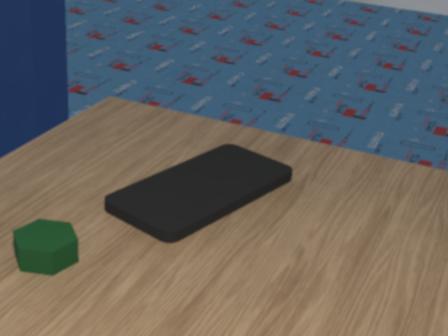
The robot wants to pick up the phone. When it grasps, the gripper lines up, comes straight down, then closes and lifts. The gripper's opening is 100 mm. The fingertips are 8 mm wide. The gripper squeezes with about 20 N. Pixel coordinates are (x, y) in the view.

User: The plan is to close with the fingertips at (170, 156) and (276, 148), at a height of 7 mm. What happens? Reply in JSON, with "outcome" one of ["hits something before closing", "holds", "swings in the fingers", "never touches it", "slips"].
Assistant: {"outcome": "slips"}
